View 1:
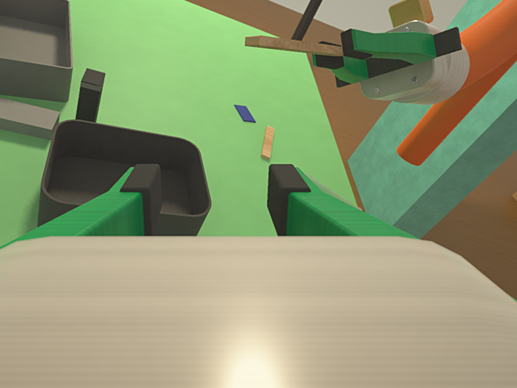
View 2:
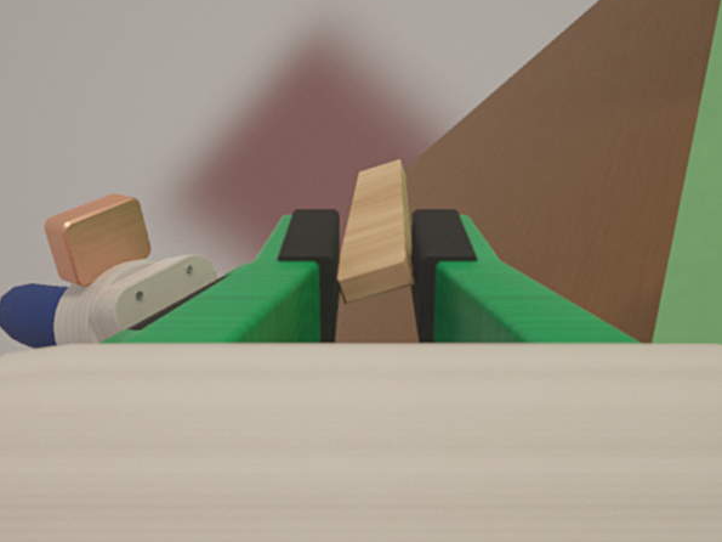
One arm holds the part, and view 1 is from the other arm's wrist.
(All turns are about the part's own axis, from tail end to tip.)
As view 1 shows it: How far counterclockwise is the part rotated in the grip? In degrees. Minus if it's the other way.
-18
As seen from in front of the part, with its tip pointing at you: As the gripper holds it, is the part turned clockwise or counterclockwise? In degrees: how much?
18° clockwise
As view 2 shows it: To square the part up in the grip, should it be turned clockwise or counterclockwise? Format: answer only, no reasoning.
clockwise
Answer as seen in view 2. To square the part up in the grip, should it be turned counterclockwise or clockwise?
clockwise
